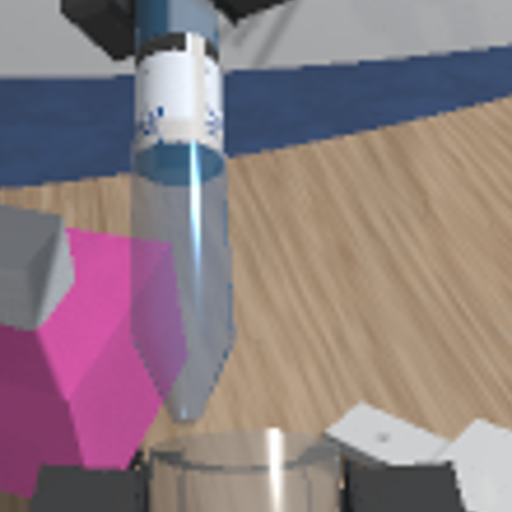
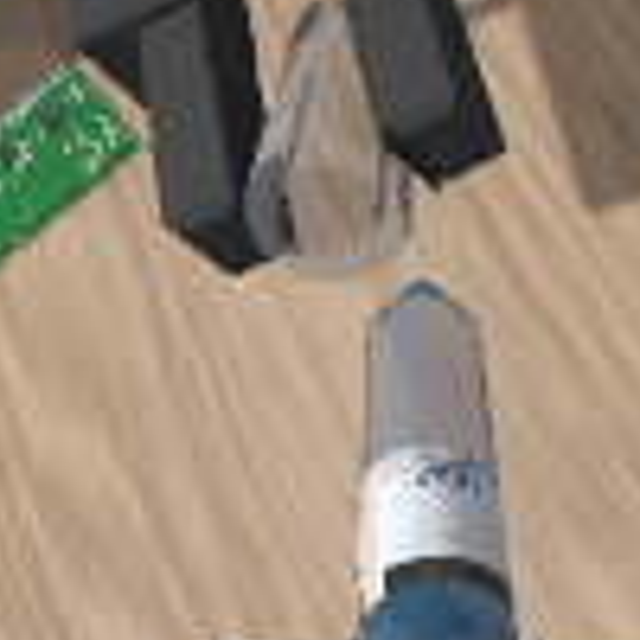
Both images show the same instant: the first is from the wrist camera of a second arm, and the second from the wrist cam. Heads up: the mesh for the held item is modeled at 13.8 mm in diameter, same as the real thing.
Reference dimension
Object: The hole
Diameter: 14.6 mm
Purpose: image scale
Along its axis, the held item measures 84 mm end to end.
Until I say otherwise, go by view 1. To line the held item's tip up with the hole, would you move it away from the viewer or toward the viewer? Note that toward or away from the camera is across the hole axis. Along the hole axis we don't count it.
toward

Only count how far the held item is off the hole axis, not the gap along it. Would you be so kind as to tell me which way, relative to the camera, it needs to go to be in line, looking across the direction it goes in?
Toward the camera

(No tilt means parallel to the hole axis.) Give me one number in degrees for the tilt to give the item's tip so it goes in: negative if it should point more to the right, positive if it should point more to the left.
+2°

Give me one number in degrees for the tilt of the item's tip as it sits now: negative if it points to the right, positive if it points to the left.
-2°

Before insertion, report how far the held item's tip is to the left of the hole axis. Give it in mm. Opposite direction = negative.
7

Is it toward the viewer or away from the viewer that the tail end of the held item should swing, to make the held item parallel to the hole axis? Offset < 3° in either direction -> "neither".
neither

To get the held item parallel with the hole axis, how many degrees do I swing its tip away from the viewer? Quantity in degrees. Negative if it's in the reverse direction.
1
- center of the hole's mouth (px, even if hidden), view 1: (243, 453)
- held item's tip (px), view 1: (185, 421)
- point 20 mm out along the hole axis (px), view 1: (240, 308)
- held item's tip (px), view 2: (420, 289)
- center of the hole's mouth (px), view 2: (328, 213)
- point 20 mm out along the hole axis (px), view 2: (315, 291)
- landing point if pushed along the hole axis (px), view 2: (421, 260)
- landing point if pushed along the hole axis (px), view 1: (185, 475)

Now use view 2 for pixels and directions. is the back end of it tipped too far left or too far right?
right

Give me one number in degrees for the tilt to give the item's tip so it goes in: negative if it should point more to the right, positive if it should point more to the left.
-2°
